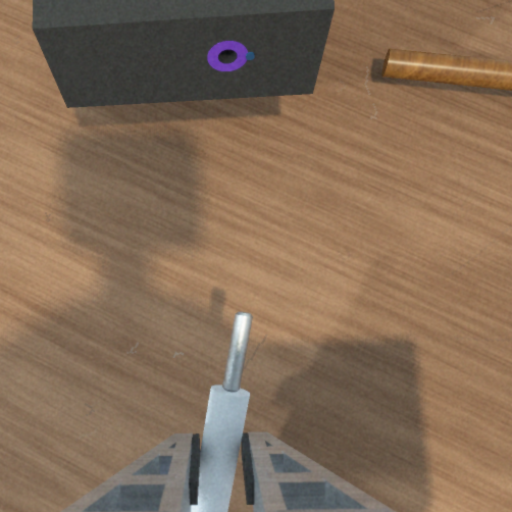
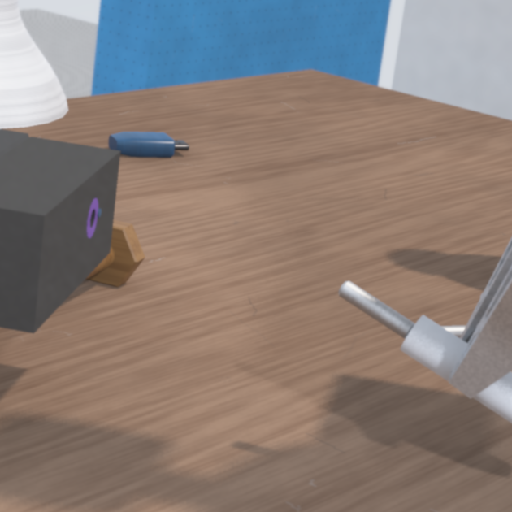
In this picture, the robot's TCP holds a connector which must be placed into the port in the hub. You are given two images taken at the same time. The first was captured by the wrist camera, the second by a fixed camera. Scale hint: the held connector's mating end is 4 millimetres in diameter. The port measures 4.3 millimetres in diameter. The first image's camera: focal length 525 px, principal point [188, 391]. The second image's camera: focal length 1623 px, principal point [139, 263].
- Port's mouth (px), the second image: [92, 218]
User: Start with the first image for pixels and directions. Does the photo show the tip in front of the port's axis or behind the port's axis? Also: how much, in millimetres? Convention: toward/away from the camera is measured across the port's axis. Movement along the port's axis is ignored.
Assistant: Behind, 7 mm
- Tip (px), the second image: [341, 286]
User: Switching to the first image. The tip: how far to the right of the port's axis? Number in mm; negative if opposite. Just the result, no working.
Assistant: 2
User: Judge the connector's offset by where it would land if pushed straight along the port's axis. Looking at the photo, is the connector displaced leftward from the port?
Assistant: No
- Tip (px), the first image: [244, 312]
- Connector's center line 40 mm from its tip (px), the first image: [214, 478]
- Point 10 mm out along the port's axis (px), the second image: [136, 225]
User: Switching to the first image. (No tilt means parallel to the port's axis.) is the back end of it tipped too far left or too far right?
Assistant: left
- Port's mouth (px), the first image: [227, 56]
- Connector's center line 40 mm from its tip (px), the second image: [499, 389]
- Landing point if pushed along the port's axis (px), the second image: [92, 243]
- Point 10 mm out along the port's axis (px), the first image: [228, 98]
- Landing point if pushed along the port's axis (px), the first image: [237, 77]
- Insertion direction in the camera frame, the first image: [-0.02, -0.99, 0.12]
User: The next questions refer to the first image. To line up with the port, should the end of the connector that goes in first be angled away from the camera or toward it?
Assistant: away
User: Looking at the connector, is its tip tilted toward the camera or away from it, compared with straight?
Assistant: toward
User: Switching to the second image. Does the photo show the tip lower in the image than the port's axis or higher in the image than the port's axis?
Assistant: Lower
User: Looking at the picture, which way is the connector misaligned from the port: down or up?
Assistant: Down
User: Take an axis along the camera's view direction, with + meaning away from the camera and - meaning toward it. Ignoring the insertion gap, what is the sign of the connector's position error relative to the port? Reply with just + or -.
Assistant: +
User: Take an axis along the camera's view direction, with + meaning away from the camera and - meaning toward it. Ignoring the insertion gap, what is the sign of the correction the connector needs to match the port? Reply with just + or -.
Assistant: -
